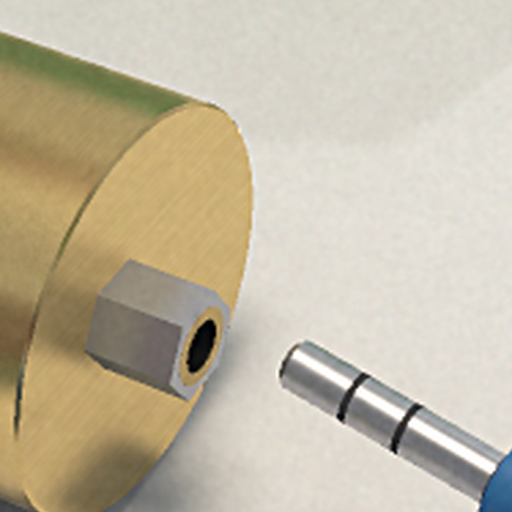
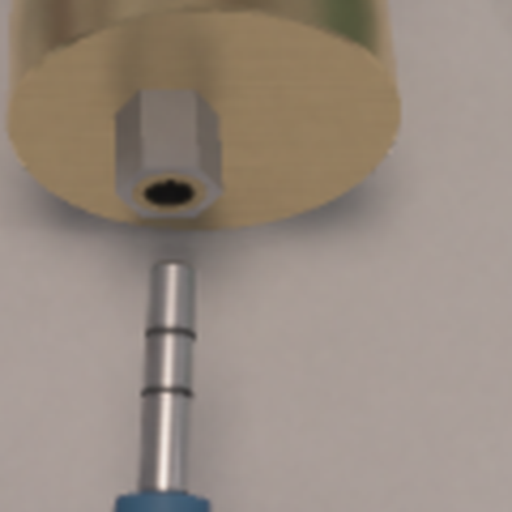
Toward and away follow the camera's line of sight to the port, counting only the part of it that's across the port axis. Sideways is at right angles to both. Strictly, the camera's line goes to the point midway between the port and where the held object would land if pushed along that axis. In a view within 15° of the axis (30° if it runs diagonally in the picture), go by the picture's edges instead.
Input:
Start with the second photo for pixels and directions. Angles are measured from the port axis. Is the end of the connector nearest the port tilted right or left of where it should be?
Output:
right
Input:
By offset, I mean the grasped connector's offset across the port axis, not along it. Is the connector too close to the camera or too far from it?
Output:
Too close
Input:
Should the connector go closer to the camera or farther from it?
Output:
Farther
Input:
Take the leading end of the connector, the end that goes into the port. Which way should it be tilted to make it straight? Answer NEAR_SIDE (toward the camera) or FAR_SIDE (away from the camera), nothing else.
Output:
FAR_SIDE
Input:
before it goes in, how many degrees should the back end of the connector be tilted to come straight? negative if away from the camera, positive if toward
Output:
+9°
